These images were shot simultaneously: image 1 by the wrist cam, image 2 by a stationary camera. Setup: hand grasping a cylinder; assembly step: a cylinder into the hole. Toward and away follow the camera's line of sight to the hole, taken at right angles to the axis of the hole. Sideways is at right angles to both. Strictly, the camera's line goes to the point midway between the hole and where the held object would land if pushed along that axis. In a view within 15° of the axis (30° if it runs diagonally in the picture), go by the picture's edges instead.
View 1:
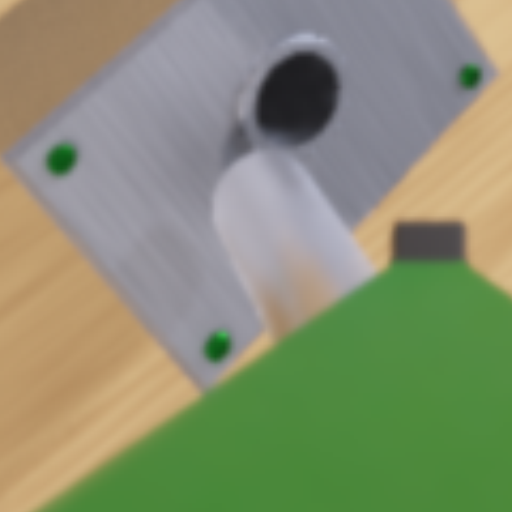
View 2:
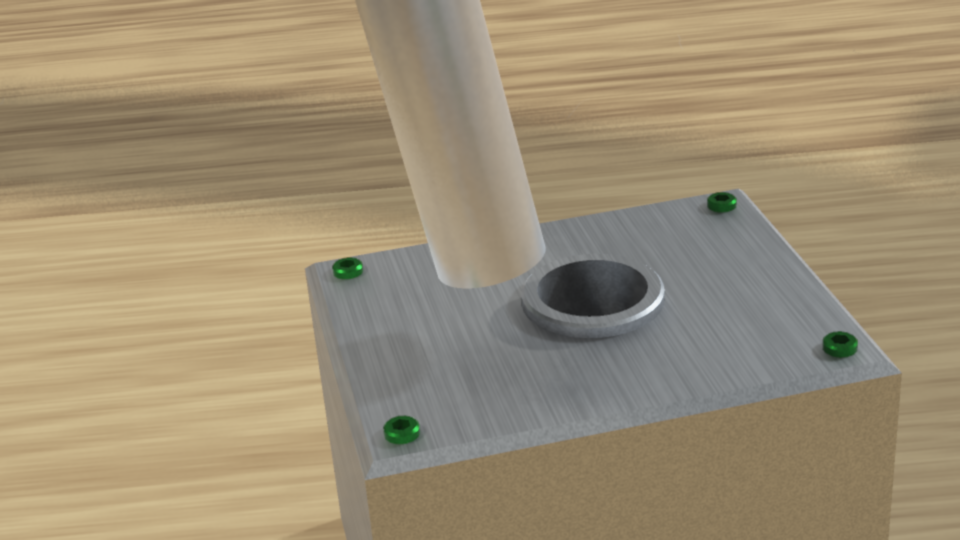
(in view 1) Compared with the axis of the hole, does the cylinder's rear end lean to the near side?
Yes
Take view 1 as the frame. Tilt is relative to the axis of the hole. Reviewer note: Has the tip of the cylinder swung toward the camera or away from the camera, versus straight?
The tip has swung 9° away from the camera.
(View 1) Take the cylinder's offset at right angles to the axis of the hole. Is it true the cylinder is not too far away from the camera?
Yes
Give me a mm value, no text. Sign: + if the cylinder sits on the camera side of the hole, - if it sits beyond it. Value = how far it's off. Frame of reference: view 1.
0.7
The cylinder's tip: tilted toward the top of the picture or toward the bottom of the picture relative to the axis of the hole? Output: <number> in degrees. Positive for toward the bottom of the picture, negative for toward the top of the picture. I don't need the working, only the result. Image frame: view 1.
-7
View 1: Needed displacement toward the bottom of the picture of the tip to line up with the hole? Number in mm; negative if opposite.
-13.9
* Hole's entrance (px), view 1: [298, 99]
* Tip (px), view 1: [261, 199]
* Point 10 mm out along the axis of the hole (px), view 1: [328, 118]
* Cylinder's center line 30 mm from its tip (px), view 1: [319, 297]
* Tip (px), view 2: [491, 260]
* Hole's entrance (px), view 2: [592, 287]
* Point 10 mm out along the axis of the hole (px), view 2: [589, 219]
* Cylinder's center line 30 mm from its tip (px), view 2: [427, 35]
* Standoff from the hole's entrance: 8.2 mm
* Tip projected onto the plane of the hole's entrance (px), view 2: [495, 316]
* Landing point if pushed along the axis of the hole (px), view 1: [238, 180]
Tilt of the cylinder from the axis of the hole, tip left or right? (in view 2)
Right
